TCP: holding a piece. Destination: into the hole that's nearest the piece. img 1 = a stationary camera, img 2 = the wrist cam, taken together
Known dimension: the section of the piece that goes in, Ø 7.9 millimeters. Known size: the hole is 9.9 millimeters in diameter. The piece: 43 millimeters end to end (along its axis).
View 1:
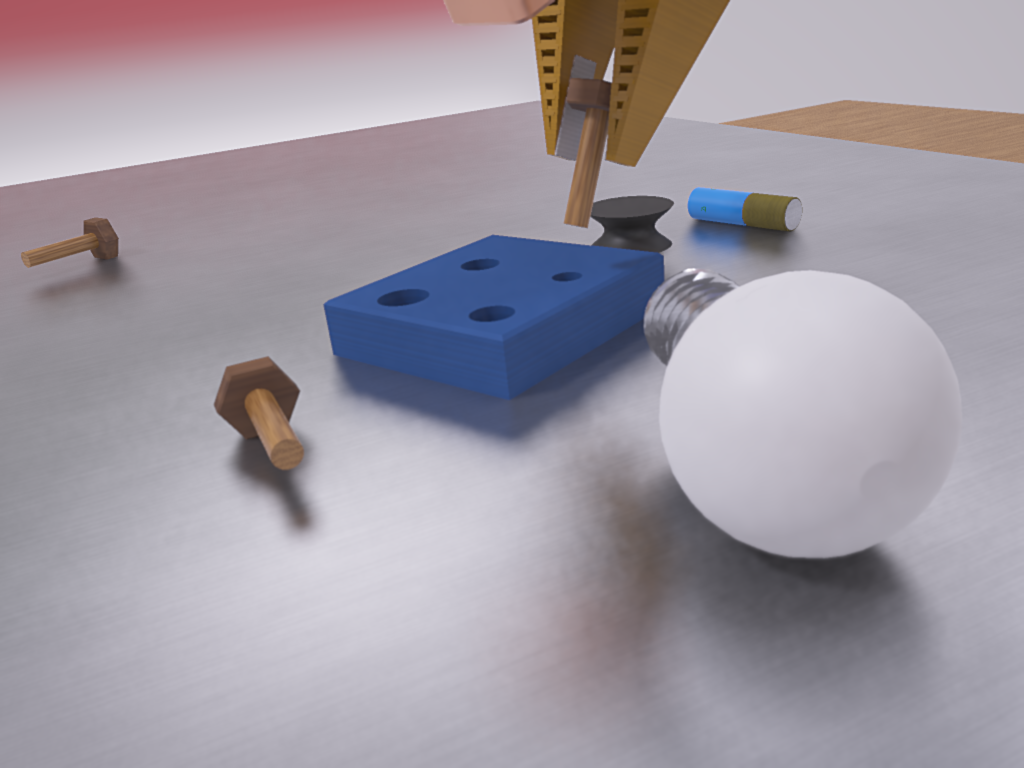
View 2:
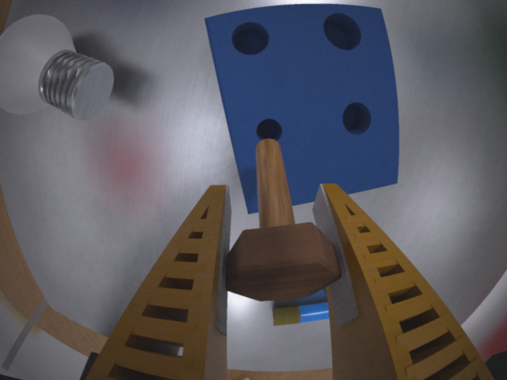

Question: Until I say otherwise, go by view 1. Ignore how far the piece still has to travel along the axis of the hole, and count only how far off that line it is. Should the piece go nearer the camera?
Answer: Yes
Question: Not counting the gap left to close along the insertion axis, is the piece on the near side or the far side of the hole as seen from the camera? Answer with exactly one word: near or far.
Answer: far
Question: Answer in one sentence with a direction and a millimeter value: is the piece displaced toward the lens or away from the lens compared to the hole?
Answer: It is displaced 1 mm away from the lens.
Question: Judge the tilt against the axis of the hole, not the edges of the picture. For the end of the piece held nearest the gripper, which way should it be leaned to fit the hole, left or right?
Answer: left
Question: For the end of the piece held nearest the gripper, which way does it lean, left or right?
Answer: right
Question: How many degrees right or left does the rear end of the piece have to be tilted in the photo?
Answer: 16.1° left.
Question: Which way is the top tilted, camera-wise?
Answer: Away from the camera.
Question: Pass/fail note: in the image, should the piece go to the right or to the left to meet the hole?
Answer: To the left
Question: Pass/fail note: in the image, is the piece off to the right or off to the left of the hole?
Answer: Off to the right
